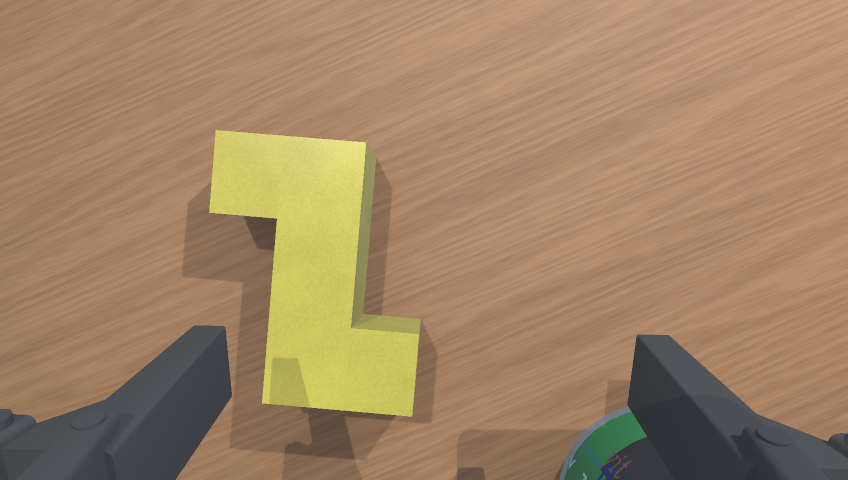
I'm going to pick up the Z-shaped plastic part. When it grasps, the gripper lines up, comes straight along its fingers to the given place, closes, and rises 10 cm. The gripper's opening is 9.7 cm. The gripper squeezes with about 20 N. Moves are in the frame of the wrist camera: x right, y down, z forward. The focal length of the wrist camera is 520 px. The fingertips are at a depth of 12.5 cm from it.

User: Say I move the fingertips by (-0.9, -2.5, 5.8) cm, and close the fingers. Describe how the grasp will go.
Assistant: It's held firmly, and lifts cleanly.

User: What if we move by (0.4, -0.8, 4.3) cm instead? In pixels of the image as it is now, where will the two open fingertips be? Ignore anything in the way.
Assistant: (291, 305) and (591, 311)

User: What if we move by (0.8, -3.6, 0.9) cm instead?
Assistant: (271, 216) and (648, 223)

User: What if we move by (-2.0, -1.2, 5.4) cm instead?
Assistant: (230, 291) and (511, 297)

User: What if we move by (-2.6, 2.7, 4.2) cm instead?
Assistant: (195, 414) and (496, 421)

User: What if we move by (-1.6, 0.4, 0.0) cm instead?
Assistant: (163, 380) and (565, 388)

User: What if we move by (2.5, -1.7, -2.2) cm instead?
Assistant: (313, 301) and (803, 311)

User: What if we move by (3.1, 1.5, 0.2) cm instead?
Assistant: (356, 422) and (753, 432)

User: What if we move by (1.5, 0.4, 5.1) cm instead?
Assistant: (328, 339) and (614, 345)
